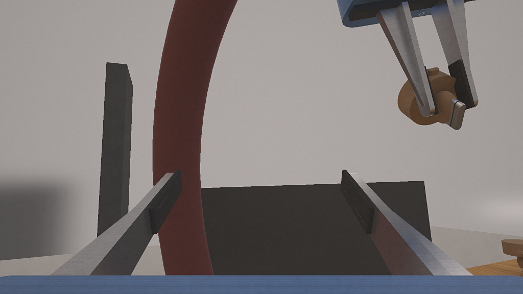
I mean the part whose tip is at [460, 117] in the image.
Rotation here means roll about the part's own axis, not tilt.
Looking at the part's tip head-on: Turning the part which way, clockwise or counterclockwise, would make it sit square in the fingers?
Clockwise

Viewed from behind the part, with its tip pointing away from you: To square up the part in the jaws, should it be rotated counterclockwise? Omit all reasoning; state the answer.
Yes
